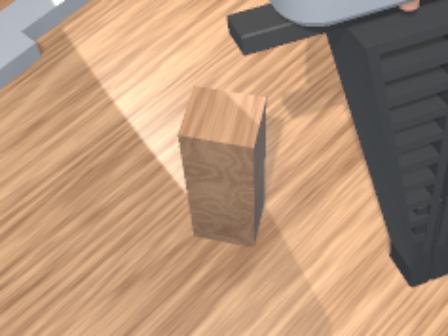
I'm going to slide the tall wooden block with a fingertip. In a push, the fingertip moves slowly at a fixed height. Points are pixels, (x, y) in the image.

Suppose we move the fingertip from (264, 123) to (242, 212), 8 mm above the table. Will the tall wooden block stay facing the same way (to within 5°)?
No.
